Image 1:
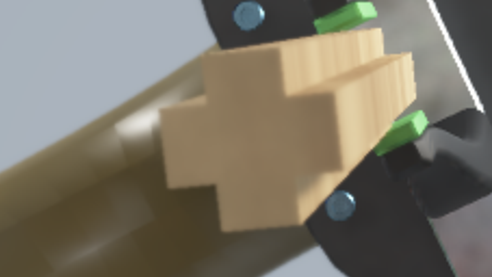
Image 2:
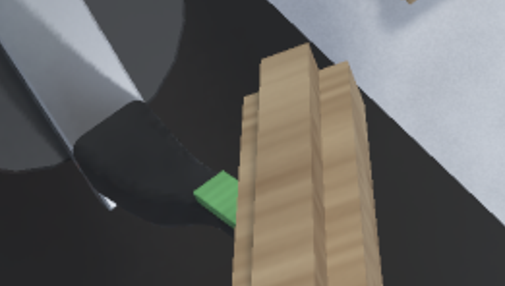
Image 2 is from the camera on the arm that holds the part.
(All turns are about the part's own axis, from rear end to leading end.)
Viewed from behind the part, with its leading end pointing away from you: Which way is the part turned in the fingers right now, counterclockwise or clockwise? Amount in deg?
counterclockwise, 20 degrees

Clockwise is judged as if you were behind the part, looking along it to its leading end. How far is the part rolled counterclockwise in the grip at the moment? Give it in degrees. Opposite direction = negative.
20
